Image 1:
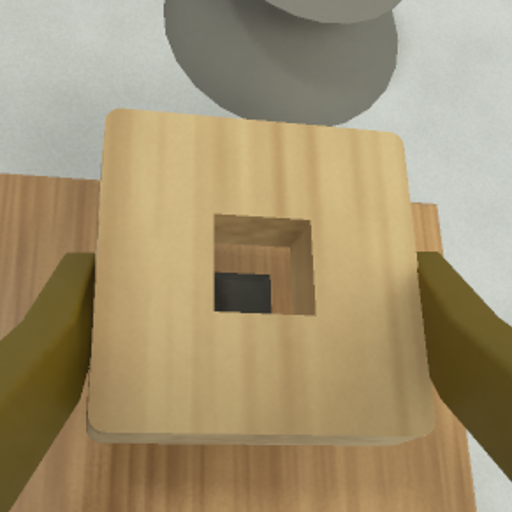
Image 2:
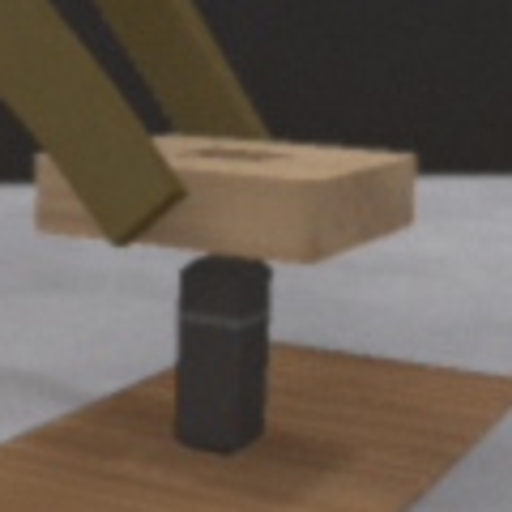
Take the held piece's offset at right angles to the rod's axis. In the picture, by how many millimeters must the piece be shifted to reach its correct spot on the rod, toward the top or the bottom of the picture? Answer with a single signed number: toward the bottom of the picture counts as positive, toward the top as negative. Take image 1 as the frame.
+0.8 mm

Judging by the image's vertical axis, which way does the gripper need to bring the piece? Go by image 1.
Down
